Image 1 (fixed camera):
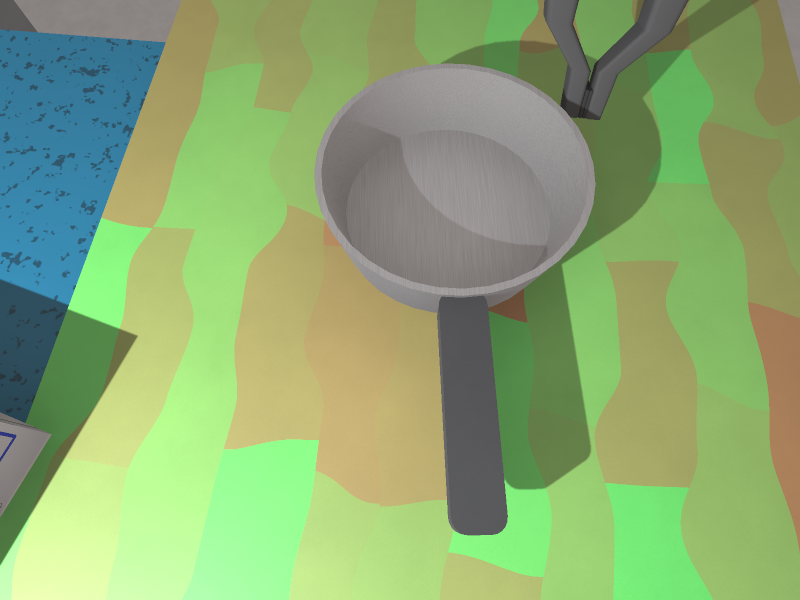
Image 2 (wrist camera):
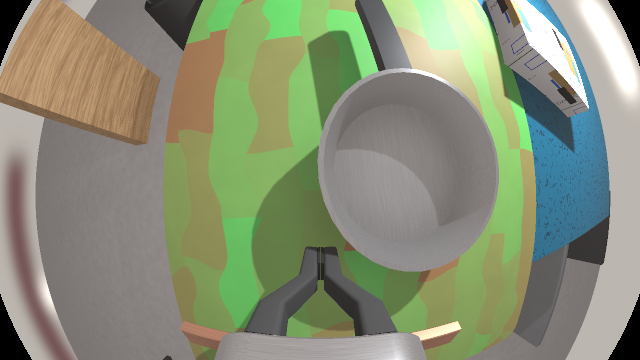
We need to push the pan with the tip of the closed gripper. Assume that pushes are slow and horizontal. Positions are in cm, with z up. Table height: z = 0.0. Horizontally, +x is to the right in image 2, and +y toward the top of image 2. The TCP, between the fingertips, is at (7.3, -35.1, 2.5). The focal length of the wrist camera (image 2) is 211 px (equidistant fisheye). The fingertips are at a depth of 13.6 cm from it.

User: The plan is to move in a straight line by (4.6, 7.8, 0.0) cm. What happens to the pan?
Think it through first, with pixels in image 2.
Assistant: The push goes from (320, 255) to (386, 141).
In image 2, it goes mostly up.
The center of mass is at (408, 159). Projected to the push's height, it's at (414, 157).
The push's line passes left of the center of mass.
Pushing up, left of the center of mass, turns it clockwise.
Answer: It slides, and turns clockwise by about 20° (seen from above).
